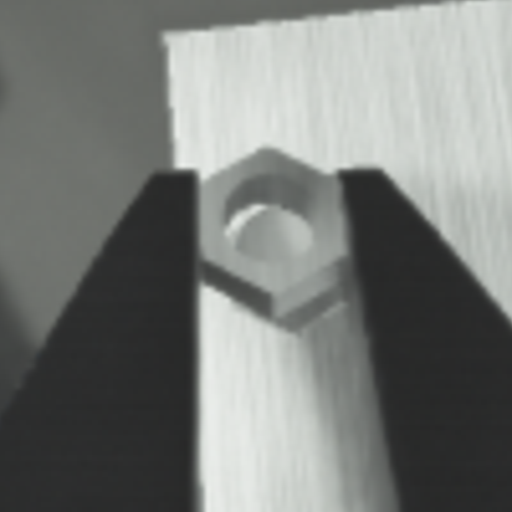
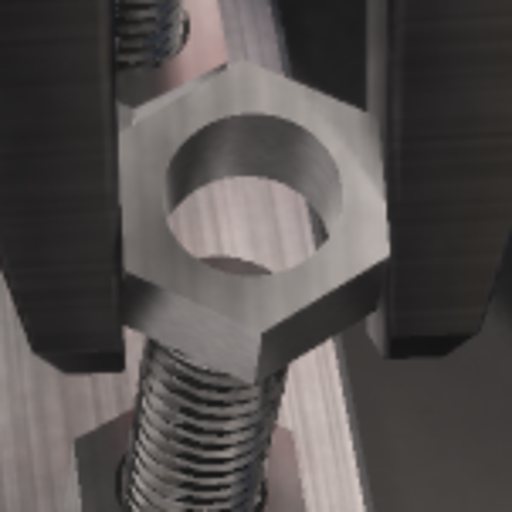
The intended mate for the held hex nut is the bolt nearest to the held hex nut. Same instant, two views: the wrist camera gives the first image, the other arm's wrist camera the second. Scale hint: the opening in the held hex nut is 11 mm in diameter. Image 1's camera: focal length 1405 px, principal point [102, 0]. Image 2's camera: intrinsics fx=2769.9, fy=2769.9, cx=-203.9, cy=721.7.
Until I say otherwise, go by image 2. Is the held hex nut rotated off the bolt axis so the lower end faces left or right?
Right
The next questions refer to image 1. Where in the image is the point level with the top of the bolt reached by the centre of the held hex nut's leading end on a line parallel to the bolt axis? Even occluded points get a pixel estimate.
[271, 251]
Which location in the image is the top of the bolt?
[277, 246]
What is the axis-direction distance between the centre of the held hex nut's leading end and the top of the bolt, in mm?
4.8 mm
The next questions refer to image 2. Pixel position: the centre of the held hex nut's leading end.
[244, 253]
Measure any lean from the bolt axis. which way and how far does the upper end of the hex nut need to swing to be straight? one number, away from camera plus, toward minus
+16°
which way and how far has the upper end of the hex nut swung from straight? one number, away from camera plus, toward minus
-16°
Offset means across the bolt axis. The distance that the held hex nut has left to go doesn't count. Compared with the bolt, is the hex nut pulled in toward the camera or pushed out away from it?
Pushed out
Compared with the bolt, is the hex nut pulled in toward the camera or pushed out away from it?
Pushed out
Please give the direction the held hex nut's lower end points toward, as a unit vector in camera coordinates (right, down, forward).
[0.10, 0.27, 0.96]
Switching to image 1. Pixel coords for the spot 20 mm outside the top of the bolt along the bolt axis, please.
[266, 222]
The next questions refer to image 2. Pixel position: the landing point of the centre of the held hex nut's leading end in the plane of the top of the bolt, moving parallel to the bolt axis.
[235, 302]
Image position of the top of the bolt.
[225, 309]
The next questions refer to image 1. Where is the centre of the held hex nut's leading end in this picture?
[269, 246]
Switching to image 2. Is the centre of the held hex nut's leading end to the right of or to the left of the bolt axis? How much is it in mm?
Right, 0.5 mm
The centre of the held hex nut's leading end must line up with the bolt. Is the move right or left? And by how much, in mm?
Left, 0.5 mm
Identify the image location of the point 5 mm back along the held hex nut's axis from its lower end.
[248, 219]
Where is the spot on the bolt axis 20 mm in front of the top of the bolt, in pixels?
[266, 94]
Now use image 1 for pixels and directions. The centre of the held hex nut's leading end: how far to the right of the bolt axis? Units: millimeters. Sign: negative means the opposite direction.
-0.7
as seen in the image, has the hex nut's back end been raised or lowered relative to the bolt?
it's been raised.
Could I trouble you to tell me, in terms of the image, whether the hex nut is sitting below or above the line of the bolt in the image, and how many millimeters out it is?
Below, 0.7 mm
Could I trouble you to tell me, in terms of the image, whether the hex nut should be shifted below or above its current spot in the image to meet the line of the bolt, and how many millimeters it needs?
Above, 0.7 mm
